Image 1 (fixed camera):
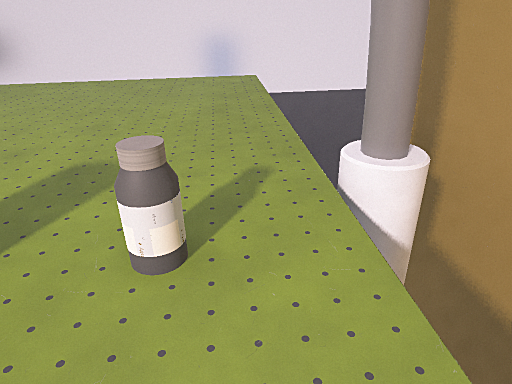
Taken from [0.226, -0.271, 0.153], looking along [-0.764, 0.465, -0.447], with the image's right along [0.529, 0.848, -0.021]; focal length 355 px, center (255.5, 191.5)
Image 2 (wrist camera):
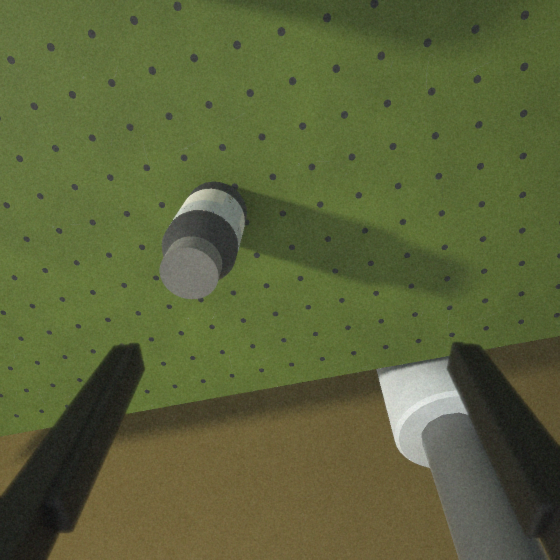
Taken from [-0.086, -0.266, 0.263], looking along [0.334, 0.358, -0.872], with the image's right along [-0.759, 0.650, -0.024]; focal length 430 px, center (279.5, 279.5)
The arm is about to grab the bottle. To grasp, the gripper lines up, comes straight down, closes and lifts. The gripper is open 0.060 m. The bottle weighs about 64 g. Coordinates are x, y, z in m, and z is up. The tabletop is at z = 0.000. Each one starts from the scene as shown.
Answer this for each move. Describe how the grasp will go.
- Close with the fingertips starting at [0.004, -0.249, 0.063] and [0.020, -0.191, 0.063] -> It's held firmly, and lifts cleanly.
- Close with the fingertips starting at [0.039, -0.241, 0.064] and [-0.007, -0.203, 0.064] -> It's held firmly, and lifts cleanly.
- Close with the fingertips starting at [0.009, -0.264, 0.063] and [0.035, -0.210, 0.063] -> It slips out as the fingers close.
